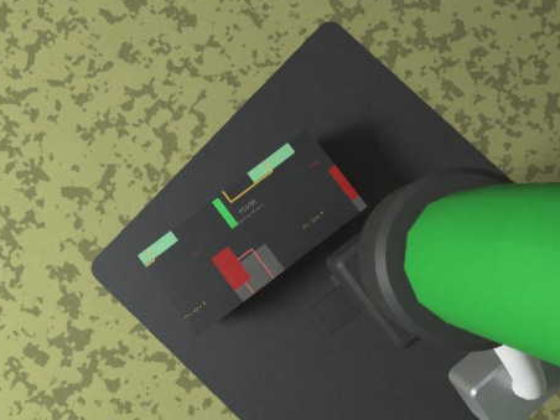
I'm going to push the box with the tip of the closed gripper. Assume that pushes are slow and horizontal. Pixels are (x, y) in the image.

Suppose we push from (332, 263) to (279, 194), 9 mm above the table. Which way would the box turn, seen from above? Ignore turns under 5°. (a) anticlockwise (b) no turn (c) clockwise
a
